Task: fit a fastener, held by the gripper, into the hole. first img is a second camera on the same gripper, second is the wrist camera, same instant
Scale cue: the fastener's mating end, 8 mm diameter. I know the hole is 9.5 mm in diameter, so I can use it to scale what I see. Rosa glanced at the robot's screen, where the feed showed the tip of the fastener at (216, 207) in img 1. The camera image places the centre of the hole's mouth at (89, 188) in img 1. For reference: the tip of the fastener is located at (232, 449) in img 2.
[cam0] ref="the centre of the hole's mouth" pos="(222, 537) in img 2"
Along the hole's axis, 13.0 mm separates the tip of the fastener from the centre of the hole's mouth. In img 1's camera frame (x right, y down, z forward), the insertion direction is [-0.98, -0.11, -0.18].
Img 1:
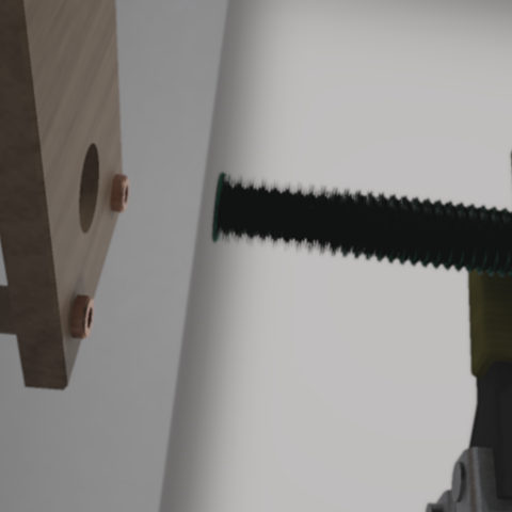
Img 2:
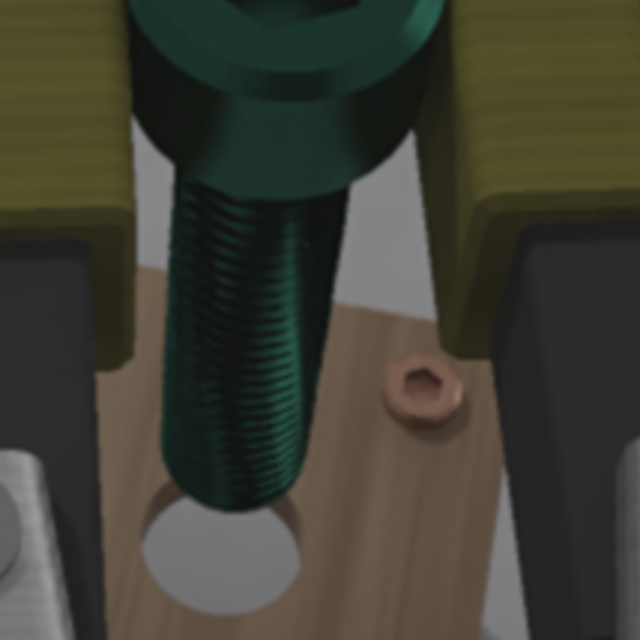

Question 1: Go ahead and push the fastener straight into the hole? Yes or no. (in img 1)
Yes. It's lined up and straight, so guide it straight in.
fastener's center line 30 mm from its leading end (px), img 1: (487, 240)
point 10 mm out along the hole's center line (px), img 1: (187, 200)
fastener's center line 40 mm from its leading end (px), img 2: (278, 24)
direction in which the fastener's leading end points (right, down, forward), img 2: [0.06, 0.52, 0.85]
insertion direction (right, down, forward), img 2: [0.06, 0.52, 0.85]
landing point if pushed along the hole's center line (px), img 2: (223, 544)
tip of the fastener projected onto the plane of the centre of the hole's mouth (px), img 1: (88, 192)
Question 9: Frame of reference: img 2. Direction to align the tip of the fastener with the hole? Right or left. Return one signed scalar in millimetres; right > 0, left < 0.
-0.1
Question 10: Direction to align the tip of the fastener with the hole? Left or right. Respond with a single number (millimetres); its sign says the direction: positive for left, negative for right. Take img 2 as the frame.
0.1
